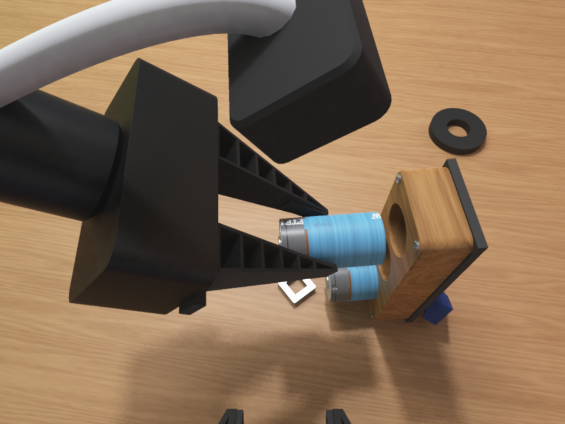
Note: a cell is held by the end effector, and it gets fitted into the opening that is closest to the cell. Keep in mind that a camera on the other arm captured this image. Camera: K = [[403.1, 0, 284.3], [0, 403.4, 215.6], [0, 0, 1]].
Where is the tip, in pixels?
(378, 238)
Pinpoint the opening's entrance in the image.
(396, 230)
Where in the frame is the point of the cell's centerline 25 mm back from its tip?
(338, 241)
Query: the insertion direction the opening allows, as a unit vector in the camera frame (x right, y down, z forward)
[1.00, -0.07, 0.04]
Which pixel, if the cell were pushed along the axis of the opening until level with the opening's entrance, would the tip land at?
(396, 236)
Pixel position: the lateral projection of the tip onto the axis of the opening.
(378, 231)
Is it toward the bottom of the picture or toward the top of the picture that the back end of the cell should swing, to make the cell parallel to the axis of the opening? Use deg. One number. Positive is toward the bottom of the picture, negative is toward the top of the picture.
0
